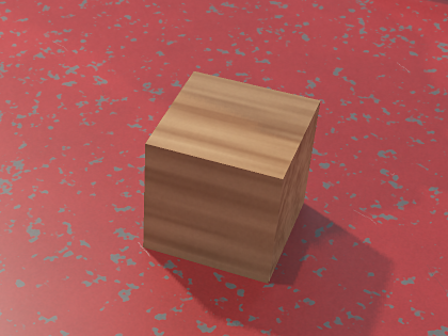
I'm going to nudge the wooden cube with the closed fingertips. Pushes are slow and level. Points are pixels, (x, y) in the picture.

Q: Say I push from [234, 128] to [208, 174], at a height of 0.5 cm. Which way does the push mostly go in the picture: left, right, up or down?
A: down

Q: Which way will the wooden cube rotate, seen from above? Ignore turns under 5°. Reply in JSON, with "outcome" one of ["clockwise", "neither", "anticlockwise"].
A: {"outcome": "anticlockwise"}
